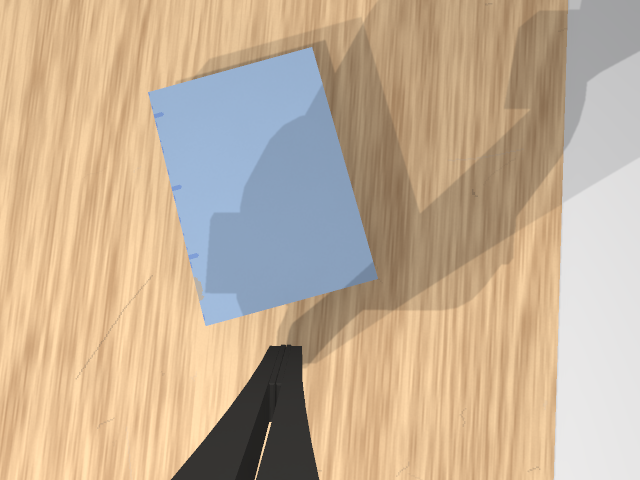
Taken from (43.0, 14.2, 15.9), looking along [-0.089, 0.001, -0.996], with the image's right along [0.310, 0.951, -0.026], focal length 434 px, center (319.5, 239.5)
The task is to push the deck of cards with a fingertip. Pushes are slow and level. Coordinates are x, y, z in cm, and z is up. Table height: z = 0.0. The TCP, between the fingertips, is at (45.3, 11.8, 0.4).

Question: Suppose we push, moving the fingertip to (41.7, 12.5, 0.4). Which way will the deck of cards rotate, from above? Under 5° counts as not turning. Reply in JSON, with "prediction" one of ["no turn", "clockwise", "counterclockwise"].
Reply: {"prediction": "no turn"}

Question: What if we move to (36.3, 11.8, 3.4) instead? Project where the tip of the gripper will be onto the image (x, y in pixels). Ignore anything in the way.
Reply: (185, 86)

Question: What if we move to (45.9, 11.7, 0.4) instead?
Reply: (287, 378)

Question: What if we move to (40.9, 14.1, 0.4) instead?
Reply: (309, 221)

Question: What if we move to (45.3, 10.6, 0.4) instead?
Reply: (254, 370)

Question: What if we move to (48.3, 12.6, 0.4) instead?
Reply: (336, 438)
